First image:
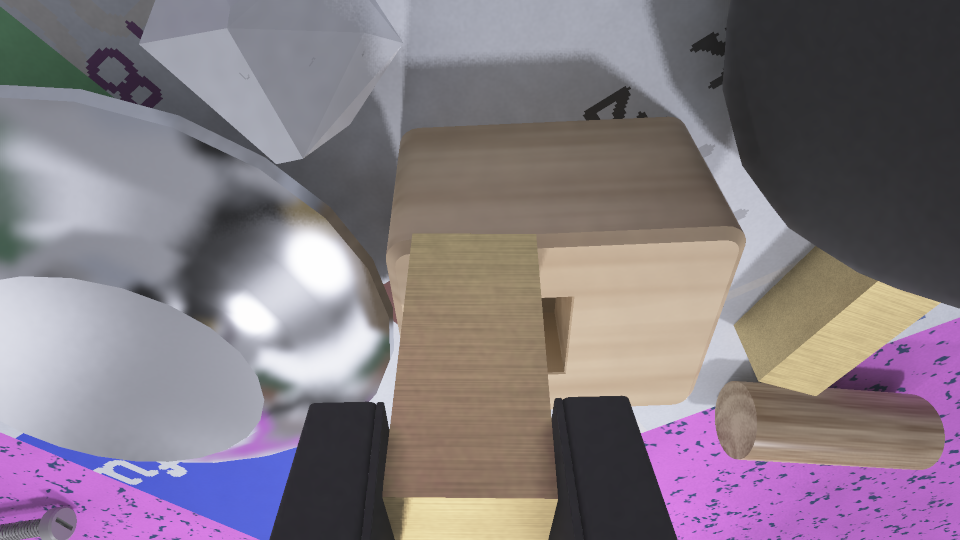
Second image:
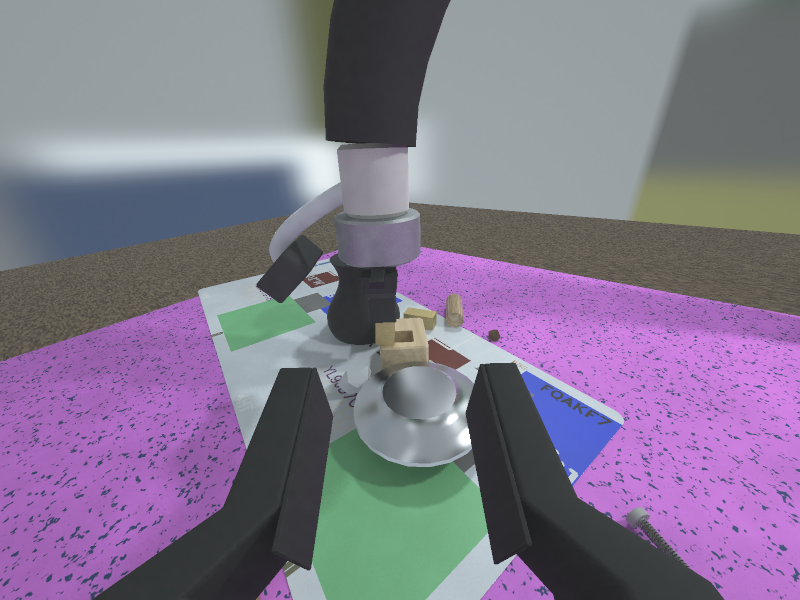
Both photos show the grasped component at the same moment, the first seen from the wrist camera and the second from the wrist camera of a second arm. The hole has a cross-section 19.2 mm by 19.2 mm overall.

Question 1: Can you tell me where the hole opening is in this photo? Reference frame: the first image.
(510, 340)

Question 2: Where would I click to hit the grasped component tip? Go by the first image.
(474, 275)

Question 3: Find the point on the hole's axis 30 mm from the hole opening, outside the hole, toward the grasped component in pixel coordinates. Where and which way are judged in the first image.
(526, 519)

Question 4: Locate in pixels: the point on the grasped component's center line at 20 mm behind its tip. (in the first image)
(472, 395)

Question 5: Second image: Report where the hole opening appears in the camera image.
(402, 336)

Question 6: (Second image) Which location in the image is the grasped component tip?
(385, 339)

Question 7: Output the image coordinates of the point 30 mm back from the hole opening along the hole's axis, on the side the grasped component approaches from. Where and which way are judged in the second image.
(401, 308)

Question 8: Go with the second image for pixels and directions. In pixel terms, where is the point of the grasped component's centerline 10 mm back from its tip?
(385, 330)

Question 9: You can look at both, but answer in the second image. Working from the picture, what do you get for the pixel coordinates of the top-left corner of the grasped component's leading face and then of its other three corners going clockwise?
(376, 334), (394, 334), (394, 345), (375, 344)

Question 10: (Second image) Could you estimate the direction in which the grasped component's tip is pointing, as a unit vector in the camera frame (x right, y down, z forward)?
[-0.04, 0.88, 0.48]

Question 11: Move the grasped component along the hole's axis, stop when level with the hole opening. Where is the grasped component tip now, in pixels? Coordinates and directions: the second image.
(385, 340)

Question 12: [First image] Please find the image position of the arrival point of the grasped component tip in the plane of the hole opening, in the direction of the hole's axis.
(474, 269)

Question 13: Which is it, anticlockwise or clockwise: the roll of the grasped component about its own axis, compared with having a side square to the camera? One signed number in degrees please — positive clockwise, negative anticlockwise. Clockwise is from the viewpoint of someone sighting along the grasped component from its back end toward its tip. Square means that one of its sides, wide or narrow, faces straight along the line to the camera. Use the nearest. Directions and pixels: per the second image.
1

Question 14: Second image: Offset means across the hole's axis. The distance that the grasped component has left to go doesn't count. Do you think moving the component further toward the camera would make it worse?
Yes

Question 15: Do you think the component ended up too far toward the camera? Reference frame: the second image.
Yes

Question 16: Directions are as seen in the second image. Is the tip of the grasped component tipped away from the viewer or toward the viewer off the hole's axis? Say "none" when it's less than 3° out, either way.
none

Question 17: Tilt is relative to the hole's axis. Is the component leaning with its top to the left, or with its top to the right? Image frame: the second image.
Top to the right

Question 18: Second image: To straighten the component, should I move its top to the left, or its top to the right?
Top to the left

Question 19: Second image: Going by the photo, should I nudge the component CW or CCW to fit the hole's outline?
Nudge it 2° CCW.

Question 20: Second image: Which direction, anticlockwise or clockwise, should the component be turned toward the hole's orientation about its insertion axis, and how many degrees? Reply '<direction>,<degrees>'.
anticlockwise,2

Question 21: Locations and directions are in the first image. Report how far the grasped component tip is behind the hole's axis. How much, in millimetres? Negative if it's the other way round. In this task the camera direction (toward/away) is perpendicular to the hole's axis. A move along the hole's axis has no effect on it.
-17

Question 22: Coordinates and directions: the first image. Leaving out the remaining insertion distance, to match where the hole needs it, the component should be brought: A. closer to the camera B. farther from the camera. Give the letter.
B

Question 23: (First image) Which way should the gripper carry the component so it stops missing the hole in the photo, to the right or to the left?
It should carry it to the right.

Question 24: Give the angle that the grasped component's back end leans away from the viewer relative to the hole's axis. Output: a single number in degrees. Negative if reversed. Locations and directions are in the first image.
4

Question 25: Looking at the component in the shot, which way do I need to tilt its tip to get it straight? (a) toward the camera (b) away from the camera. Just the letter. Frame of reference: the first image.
b
